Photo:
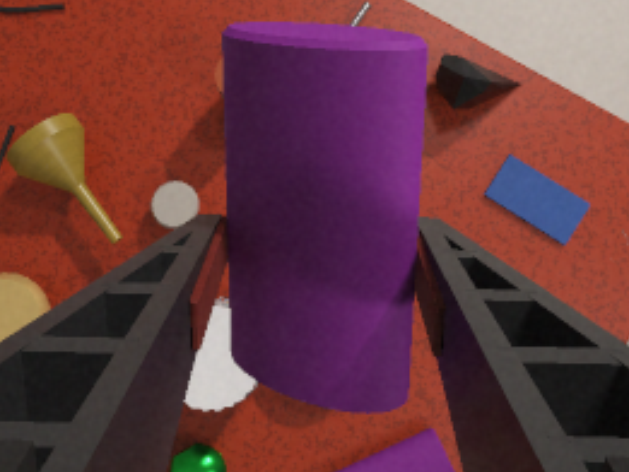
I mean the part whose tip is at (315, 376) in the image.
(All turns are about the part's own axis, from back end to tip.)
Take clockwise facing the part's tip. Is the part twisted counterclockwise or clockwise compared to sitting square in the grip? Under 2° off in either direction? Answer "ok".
Counterclockwise

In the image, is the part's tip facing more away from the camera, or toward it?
Away
